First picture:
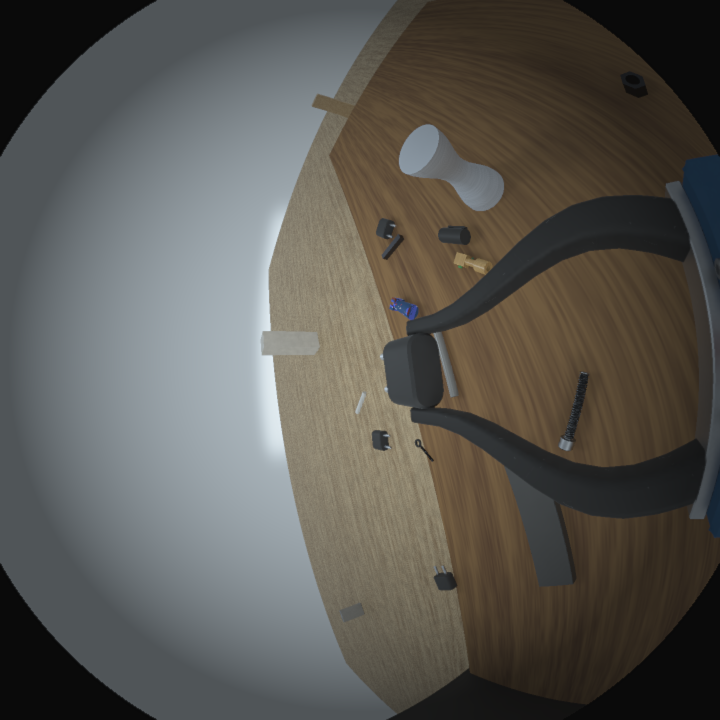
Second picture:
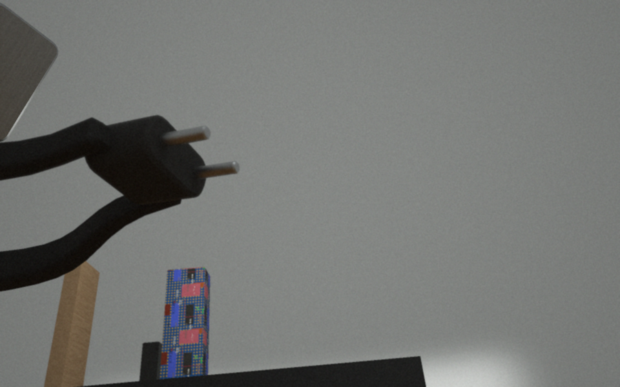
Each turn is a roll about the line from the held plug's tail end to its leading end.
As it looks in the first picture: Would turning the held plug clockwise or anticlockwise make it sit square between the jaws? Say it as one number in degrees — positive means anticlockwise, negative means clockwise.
-5

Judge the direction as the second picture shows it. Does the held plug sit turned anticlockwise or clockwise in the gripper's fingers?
Clockwise

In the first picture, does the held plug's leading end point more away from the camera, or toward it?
Away
